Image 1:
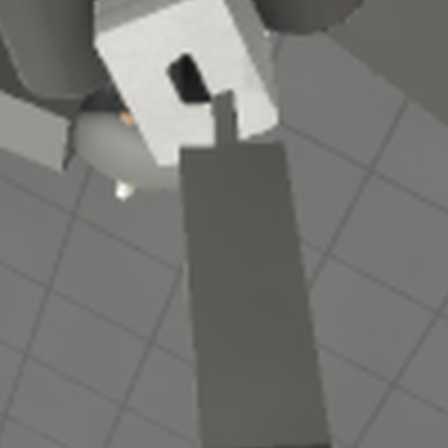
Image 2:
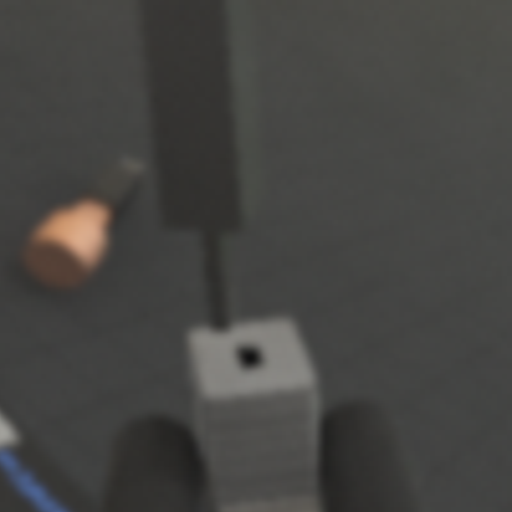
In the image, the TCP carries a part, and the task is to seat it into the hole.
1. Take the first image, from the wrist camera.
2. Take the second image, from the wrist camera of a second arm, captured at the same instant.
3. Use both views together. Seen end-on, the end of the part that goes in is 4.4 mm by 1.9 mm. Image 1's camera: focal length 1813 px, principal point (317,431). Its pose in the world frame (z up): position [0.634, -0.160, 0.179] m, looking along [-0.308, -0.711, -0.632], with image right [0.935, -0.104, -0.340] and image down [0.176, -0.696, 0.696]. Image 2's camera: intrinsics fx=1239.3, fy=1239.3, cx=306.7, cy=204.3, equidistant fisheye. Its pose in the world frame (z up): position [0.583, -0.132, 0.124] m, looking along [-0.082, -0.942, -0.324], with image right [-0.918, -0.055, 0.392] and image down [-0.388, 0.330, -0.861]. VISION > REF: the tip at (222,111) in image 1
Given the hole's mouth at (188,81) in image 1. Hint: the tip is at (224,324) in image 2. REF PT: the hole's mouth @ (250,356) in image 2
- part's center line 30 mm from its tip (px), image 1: (248,337)
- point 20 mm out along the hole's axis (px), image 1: (191,214)
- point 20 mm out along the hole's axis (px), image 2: (240,177)
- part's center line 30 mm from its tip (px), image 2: (200,41)
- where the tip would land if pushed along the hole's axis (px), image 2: (226,348)
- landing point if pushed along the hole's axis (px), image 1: (222,94)

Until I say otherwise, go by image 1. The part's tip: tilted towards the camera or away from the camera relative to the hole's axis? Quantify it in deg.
towards, 1 deg

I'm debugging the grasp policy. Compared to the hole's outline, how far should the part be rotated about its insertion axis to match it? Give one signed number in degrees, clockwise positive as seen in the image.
-21°

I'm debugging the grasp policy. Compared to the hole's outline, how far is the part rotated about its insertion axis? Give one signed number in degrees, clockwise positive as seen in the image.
21°

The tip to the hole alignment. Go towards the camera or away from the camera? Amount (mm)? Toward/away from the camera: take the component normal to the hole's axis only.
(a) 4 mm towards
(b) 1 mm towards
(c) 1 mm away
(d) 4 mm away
b

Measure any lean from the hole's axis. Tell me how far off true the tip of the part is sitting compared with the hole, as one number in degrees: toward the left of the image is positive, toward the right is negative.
2°

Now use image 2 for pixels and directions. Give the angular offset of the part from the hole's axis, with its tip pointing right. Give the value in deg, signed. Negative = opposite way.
1
